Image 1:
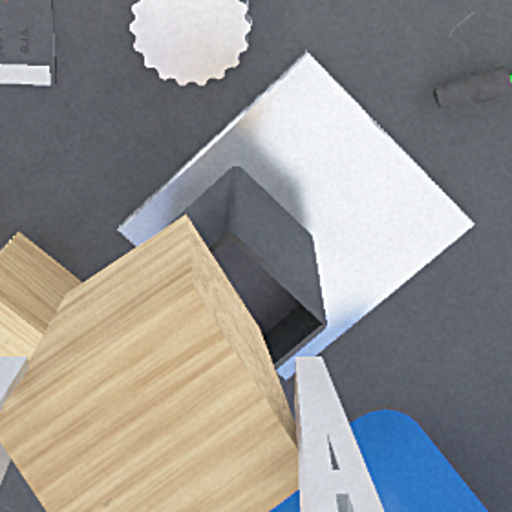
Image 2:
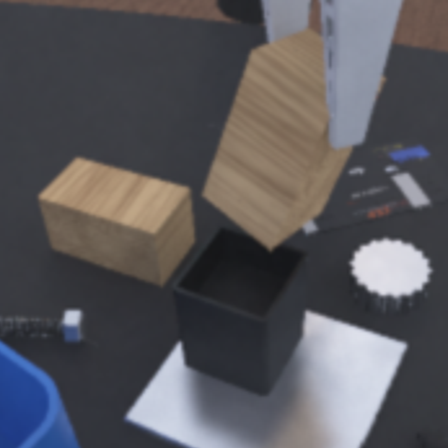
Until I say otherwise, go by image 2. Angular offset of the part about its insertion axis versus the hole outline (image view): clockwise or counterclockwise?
clockwise

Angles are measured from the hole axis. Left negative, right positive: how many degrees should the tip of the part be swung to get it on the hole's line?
17.9°

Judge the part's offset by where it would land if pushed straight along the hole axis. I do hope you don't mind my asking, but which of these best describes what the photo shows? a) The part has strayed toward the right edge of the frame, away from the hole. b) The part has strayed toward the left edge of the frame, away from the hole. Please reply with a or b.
a

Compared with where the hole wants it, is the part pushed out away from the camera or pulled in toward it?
Pushed out

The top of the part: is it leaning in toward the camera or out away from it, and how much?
In toward the camera, 2.2 degrees

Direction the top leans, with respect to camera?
Toward the camera.

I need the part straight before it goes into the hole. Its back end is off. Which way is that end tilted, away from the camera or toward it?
Toward the camera.

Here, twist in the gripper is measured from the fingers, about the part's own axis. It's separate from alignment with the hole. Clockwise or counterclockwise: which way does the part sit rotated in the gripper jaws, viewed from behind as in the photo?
Counterclockwise

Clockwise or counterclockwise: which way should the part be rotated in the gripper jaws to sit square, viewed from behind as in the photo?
Clockwise

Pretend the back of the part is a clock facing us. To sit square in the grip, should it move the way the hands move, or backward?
It should move the way the hands move, 32.7°.
